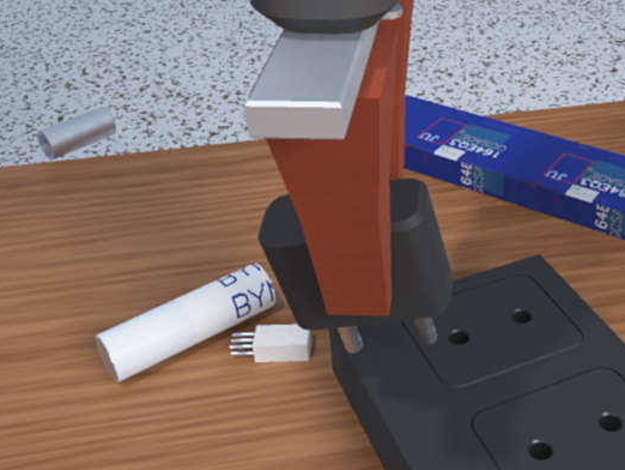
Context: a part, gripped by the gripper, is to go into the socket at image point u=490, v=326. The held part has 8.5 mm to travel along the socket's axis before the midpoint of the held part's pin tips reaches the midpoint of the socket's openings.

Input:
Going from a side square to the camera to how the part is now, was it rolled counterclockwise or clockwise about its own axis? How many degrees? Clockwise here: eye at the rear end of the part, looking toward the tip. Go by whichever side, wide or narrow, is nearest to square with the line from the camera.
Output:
20° clockwise

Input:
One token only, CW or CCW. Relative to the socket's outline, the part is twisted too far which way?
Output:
CW

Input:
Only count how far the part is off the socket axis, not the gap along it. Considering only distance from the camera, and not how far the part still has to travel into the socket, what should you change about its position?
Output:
Move it farther from the camera

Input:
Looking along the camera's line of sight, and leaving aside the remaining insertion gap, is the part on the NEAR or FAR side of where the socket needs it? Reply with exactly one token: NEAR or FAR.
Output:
NEAR

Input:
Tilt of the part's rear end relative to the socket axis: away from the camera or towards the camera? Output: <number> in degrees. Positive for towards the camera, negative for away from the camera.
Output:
7

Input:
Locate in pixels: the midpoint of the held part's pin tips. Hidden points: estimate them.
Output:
[391, 343]

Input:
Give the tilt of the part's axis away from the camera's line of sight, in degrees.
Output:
43

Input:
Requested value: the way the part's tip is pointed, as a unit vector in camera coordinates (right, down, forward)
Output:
[0.21, 0.77, 0.60]

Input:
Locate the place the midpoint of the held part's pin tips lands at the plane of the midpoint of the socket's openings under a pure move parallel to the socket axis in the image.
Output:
[393, 368]
